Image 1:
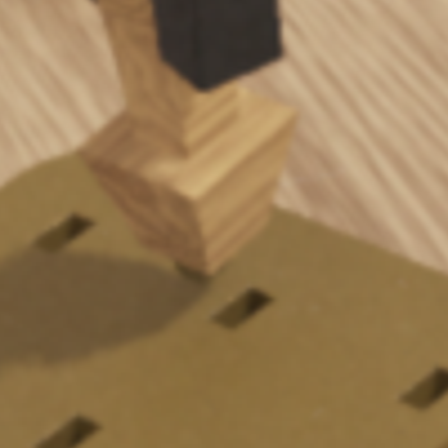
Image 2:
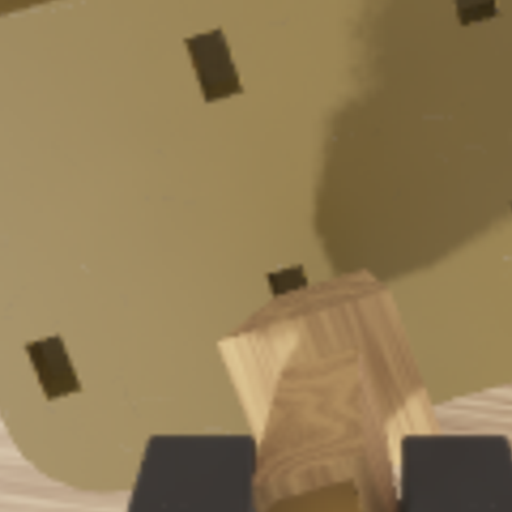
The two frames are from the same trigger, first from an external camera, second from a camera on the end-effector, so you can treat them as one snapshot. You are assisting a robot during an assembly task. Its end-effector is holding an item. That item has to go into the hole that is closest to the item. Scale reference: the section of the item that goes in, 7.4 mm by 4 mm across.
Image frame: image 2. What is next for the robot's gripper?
Swing the item's rear end 4 deg to the right and 3 deg away from the viewer, pivoting on its leading end. Roll it 2 deg clockwise, as seen from its rear end. Move the item 0.0049 m to the left and 0.0007 m away from the viewer. Then guide it straight in.
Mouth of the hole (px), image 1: [241, 307]
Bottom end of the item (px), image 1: [209, 271]
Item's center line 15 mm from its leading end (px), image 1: [194, 174]
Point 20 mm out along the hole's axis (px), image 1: [221, 169]
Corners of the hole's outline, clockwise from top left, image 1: [206, 318], [249, 286], [275, 297], [232, 329]
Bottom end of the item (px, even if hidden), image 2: [337, 303]
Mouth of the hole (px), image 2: [293, 298]
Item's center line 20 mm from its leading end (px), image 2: [333, 388]
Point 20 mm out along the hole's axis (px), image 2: [299, 389]
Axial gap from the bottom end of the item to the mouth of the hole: 0.0032 m
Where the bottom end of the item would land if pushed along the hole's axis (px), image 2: [335, 290]
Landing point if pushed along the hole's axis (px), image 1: [212, 293]
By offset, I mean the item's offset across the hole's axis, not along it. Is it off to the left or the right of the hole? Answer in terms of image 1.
left
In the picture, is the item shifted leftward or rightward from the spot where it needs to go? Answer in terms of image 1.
It's shifted leftward.
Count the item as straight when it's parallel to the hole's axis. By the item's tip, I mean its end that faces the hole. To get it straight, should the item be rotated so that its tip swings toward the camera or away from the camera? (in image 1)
Toward the camera
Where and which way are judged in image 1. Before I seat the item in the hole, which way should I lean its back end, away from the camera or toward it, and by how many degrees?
Away from the camera, by 5 degrees.
